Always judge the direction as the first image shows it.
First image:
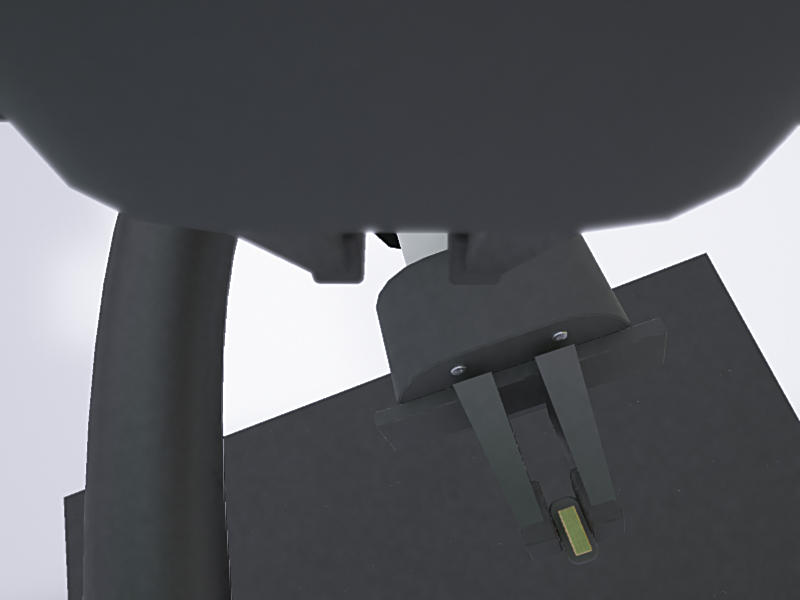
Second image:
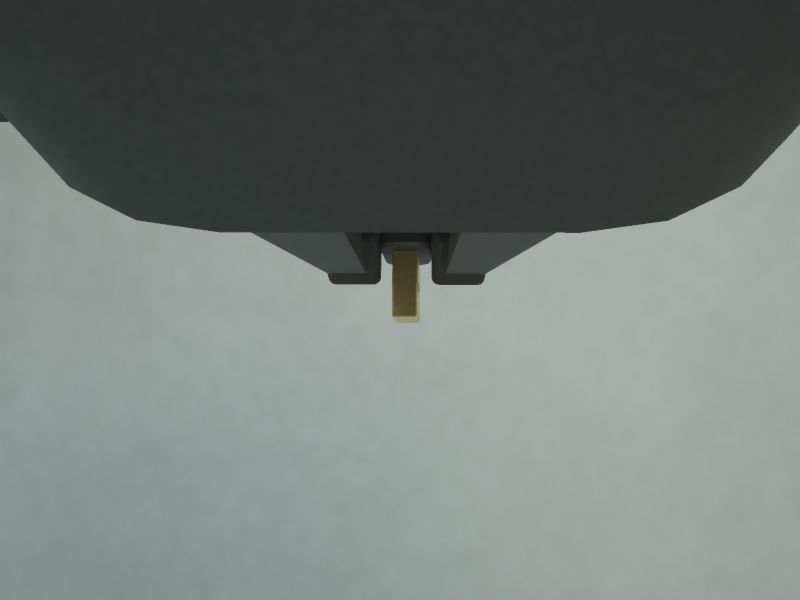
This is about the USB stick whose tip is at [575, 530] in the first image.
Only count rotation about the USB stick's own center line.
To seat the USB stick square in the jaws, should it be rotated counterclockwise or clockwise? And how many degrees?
Clockwise, 2°
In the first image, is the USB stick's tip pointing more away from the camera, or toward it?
Toward
